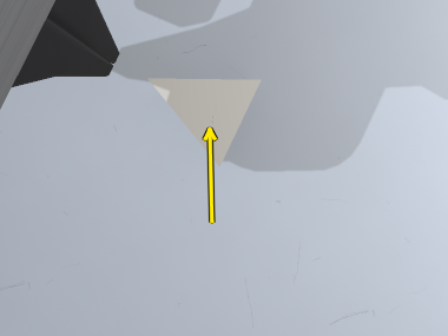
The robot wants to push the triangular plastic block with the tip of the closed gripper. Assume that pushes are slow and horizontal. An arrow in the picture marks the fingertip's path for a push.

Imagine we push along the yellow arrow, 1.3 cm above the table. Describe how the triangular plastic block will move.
It slides, and turns counterclockwise by about 25° (seen from above).
